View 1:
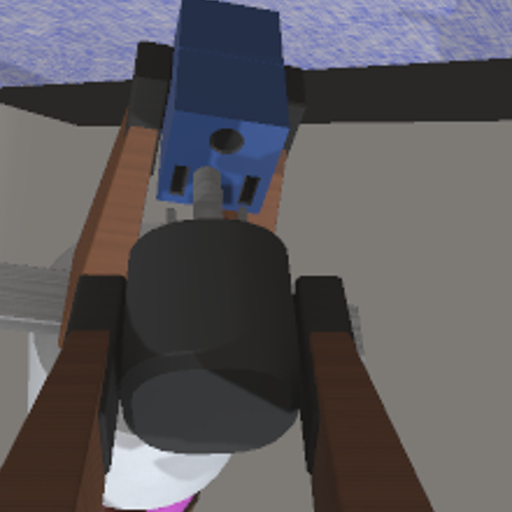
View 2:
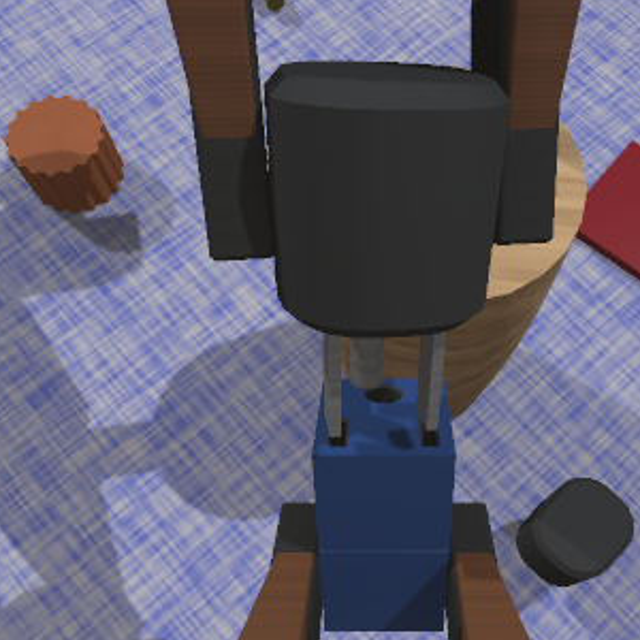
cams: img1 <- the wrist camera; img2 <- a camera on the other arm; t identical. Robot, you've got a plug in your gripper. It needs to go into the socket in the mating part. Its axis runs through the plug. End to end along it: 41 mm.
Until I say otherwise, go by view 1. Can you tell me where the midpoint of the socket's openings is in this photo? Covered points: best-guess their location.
[219, 165]
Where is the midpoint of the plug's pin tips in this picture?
[206, 198]
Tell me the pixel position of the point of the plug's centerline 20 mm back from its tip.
[208, 291]
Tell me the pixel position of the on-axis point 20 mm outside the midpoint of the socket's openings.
[219, 255]
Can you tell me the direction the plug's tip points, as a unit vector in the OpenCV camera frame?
[-0.04, -0.72, 0.69]
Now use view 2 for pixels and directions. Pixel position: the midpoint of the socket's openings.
[383, 413]
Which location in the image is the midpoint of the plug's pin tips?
[373, 403]
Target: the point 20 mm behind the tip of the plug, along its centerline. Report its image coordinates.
[377, 263]
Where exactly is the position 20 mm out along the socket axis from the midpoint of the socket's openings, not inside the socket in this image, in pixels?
[383, 283]
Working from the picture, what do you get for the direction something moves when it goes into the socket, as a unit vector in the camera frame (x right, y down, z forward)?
[0.00, 0.83, 0.56]
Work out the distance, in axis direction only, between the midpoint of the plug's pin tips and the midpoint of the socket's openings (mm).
4
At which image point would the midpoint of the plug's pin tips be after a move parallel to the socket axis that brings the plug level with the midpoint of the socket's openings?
[373, 428]
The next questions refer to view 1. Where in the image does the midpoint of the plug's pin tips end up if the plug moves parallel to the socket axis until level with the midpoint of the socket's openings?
[207, 181]
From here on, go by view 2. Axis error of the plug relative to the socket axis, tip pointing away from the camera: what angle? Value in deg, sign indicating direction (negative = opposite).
0
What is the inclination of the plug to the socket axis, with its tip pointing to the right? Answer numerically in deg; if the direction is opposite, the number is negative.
-2
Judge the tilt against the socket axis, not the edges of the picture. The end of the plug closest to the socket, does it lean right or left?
It leans left.
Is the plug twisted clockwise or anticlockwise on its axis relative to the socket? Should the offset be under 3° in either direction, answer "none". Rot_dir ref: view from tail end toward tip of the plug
Anticlockwise
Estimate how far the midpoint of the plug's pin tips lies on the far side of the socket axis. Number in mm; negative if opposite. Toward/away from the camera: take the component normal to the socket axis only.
-4
